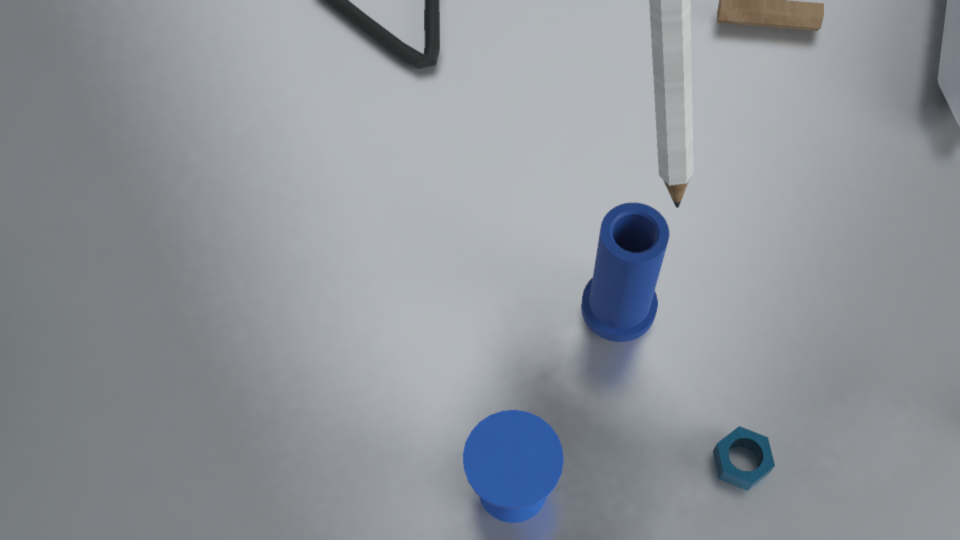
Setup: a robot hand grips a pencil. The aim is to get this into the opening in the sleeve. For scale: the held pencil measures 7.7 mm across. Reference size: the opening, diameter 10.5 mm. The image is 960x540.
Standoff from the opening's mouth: 7 mm
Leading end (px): (677, 206)
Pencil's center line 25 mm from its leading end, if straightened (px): (694, 145)
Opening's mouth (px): (634, 231)
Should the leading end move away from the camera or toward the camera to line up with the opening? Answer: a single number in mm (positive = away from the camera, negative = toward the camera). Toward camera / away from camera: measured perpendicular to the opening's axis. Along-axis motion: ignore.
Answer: -5
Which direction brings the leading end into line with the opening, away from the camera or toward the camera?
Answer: Toward
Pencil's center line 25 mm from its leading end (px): (674, 126)
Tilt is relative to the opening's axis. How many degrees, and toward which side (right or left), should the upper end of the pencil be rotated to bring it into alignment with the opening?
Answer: 11.4° to the right
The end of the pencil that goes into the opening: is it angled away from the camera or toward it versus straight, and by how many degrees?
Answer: Toward the camera, 9.8°
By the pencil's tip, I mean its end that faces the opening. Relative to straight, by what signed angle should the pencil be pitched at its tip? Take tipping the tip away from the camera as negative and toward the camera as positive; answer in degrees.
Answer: -9.8°
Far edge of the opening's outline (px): (639, 213)
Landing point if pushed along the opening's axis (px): (673, 221)
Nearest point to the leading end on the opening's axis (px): (637, 217)
